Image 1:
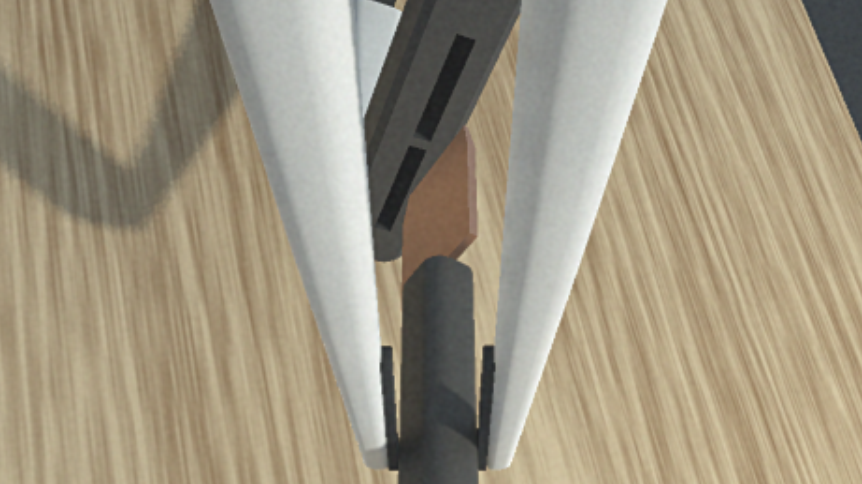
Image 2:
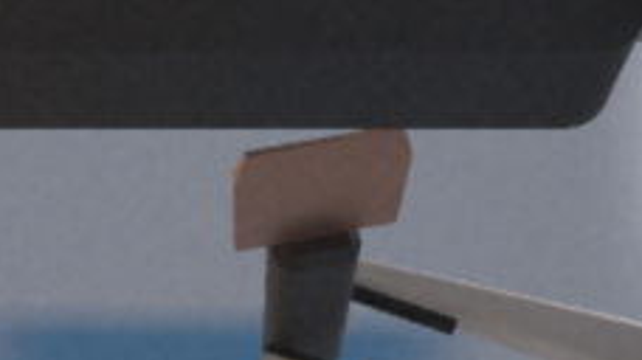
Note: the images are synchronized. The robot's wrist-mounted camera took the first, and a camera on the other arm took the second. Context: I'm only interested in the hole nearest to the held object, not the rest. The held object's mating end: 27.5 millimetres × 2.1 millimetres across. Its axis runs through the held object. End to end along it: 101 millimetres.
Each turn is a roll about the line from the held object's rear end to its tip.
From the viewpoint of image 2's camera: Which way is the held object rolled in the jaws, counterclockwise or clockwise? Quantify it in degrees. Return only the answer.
Counterclockwise, 32°
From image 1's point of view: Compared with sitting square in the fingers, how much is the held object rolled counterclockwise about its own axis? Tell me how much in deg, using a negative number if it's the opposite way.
-32
